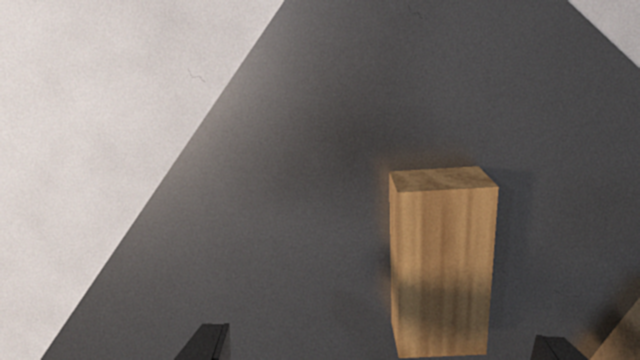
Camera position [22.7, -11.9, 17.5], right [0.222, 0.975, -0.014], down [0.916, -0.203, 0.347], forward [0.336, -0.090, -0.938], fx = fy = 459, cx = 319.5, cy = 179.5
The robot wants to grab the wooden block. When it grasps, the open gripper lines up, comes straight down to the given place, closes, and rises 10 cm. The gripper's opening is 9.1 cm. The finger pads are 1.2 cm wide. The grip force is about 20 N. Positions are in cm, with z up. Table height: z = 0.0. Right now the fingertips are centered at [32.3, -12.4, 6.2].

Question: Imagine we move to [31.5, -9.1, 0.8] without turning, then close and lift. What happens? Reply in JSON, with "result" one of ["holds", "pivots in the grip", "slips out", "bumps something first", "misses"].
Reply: {"result": "holds"}

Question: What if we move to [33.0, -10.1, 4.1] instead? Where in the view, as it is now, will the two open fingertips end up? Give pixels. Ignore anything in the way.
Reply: [311, 305] and [575, 314]

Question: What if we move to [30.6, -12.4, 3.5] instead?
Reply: [231, 247] and [495, 257]
